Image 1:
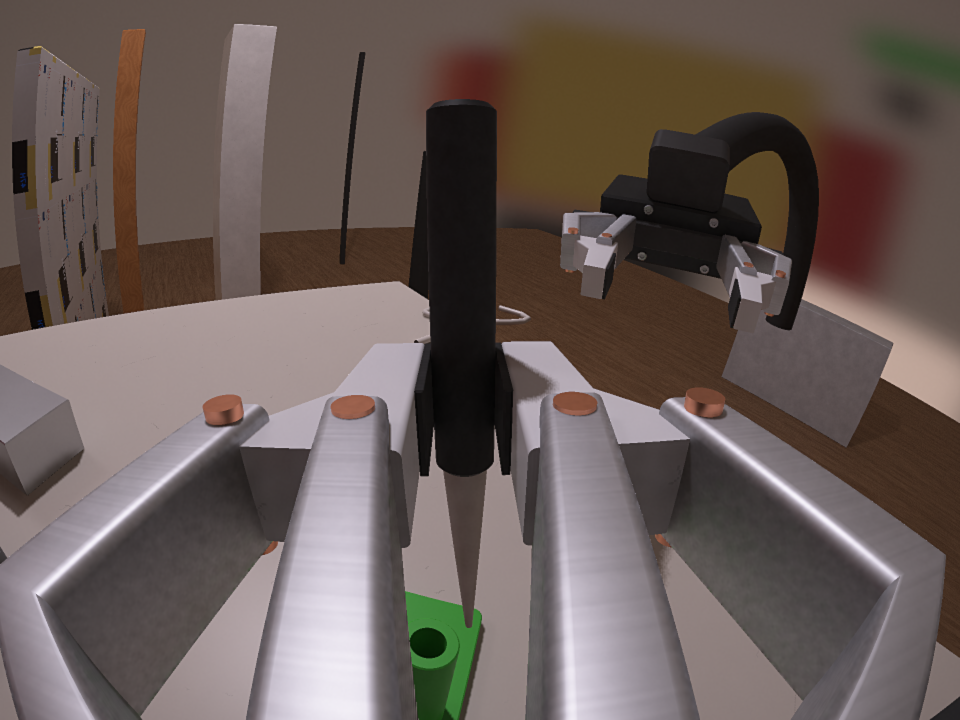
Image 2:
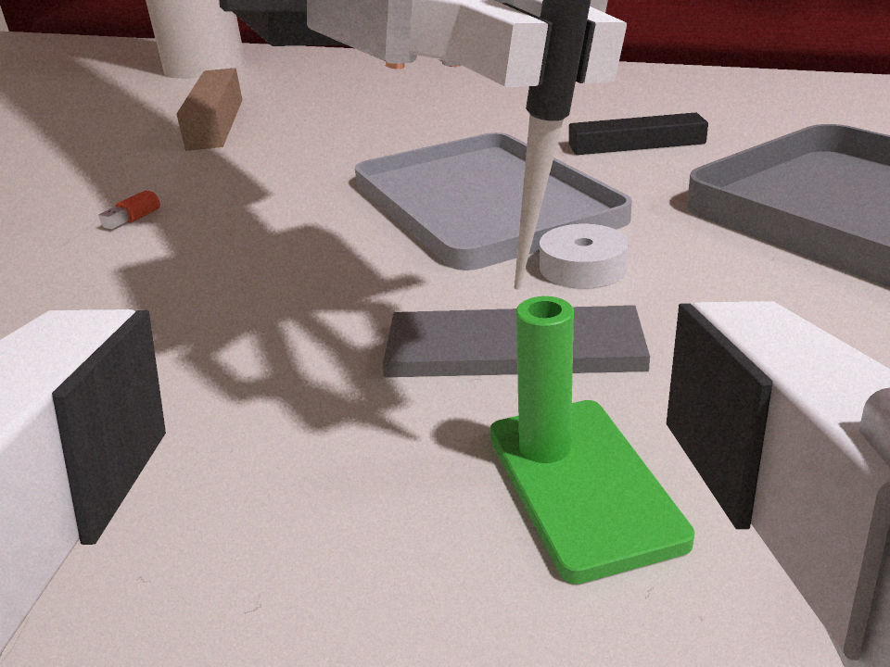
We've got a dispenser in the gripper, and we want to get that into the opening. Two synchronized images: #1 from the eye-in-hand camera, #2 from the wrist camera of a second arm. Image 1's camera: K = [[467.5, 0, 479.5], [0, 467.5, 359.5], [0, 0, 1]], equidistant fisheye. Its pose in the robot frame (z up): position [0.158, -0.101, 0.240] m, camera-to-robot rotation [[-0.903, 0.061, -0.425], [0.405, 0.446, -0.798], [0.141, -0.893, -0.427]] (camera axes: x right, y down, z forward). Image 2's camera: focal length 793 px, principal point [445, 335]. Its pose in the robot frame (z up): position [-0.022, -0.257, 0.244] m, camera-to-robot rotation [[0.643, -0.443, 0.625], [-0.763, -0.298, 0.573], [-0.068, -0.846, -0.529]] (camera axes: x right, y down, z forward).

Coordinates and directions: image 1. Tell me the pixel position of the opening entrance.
[428, 642]
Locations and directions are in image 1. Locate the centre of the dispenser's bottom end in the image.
[468, 625]
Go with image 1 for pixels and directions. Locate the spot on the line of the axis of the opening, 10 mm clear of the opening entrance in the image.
[431, 622]
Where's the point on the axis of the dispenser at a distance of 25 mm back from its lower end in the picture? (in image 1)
[466, 549]
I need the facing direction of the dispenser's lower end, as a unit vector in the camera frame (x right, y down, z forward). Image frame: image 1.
[0.00, 0.94, 0.35]
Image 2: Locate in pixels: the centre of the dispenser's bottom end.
[517, 288]
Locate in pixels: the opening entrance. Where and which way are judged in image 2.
[544, 309]
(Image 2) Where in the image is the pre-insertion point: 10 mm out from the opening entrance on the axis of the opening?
[544, 276]
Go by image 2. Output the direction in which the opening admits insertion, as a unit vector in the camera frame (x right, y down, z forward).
[0.07, 0.85, 0.53]
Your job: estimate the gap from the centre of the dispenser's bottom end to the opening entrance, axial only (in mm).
9
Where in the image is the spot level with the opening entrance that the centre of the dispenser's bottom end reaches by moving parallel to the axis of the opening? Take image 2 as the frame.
[517, 319]
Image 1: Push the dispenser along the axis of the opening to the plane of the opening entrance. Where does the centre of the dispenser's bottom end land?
[464, 644]
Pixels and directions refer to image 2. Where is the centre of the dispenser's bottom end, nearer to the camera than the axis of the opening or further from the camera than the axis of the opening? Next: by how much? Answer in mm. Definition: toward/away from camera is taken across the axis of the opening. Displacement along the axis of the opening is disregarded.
5 mm nearer
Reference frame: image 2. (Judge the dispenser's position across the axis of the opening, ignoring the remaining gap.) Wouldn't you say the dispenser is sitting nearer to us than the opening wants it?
Yes
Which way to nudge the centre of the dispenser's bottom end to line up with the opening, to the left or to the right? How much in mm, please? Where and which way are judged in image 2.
7 mm right
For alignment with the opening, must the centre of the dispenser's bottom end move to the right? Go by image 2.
Yes
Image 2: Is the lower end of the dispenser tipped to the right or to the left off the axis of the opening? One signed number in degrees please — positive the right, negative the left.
-10
